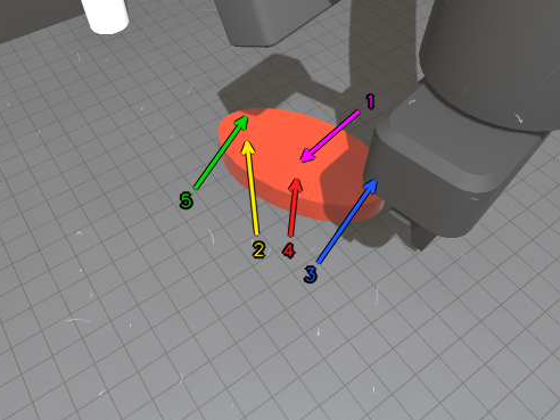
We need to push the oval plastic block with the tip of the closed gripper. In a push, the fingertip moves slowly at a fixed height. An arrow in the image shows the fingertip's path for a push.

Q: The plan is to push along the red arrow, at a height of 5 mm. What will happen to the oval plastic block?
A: It slides along with almost no turn.
